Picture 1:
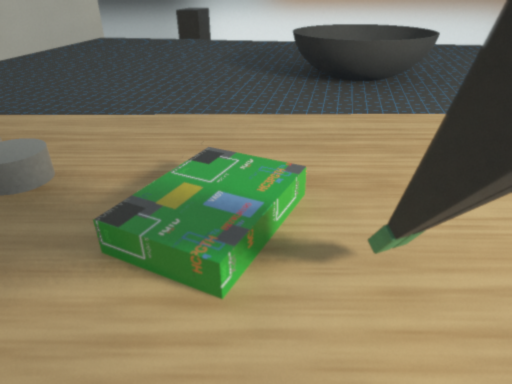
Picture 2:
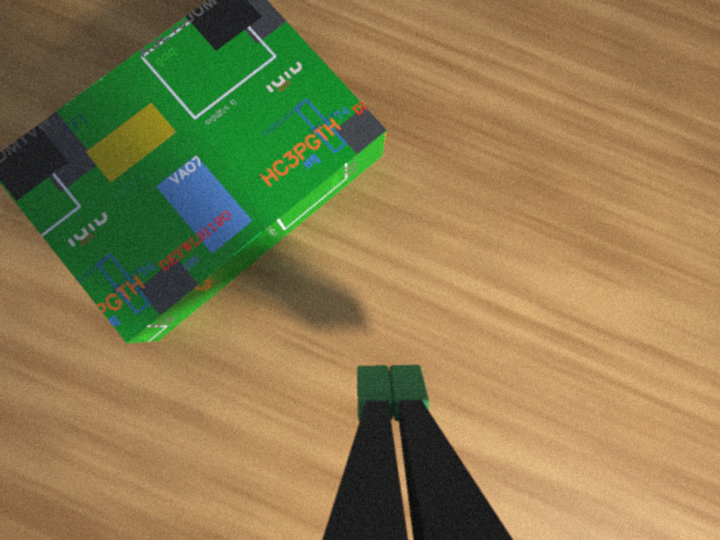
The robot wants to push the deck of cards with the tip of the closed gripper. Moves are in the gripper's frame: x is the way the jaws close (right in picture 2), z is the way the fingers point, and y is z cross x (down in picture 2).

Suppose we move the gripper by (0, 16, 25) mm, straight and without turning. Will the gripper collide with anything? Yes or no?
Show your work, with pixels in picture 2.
Path of the gripper's tip: (388, 374) to (381, 364)
Height above the table: 14 mm to -16 mm
After 13 mm, a finger hits the table at (359, 377).
Answer: Yes

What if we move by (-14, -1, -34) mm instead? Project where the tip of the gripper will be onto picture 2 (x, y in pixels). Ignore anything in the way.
(333, 475)

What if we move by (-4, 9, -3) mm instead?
(373, 409)
